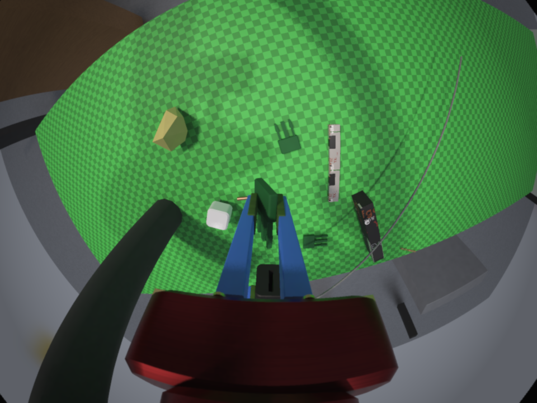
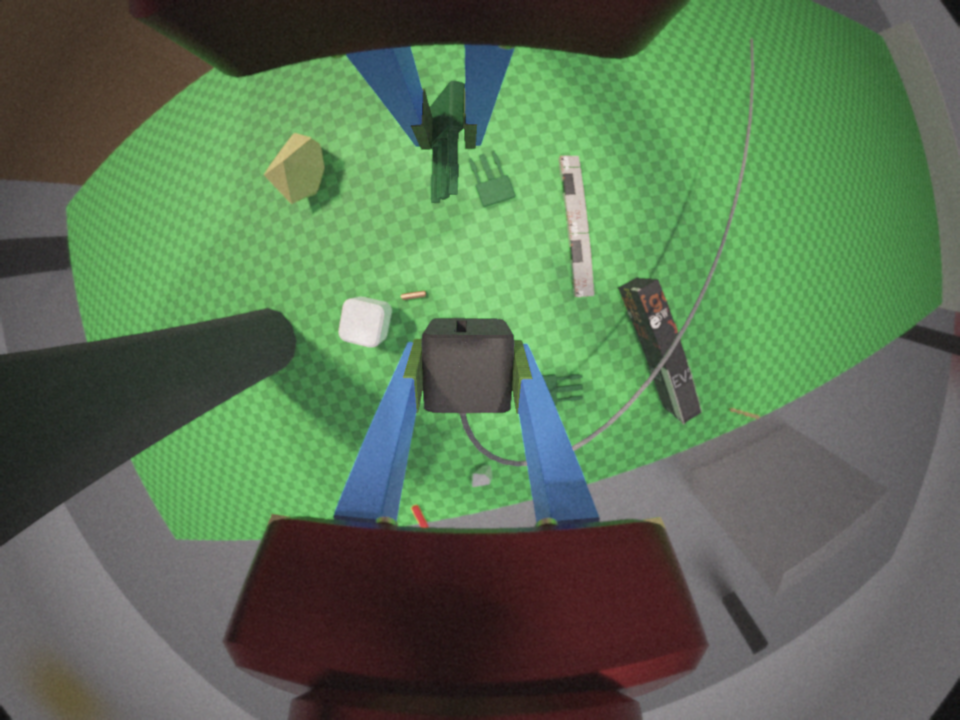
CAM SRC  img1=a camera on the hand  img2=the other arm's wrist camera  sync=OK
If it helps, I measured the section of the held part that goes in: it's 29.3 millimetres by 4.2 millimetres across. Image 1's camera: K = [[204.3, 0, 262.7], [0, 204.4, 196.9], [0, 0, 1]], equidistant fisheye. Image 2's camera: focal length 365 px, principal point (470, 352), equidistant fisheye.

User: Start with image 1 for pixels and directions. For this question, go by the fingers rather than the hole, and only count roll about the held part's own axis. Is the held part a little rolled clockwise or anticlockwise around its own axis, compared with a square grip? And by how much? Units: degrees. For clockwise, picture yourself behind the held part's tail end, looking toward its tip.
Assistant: 22 degrees anticlockwise

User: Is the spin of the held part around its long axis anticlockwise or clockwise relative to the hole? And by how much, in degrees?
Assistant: 22 degrees anticlockwise

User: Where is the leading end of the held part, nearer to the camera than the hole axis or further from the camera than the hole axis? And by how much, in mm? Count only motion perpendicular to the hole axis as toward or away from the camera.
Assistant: 0.2 mm further

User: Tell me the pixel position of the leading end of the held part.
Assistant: (264, 239)

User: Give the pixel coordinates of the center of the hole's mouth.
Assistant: (271, 280)

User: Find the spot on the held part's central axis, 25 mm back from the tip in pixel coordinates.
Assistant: (264, 215)

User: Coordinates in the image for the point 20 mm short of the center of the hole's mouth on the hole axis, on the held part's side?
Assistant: (271, 267)

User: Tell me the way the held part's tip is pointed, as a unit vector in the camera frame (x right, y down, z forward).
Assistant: [-0.02, 0.89, 0.47]

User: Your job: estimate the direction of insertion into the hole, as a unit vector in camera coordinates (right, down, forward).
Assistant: [-0.02, 0.89, 0.47]

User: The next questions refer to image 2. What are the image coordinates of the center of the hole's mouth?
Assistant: (461, 325)

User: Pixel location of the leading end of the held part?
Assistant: (443, 198)

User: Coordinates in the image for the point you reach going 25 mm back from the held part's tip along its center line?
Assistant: (444, 145)

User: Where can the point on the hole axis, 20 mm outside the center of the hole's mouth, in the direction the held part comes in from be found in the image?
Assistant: (461, 281)

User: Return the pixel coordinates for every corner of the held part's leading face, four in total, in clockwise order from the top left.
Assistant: (430, 203), (448, 193), (458, 194), (438, 203)

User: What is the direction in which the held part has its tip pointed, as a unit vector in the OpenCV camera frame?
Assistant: [-0.01, 0.97, 0.25]

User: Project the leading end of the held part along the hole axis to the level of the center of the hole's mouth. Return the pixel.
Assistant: (442, 325)

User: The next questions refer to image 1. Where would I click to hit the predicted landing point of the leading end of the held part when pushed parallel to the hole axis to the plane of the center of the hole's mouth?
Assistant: (263, 279)
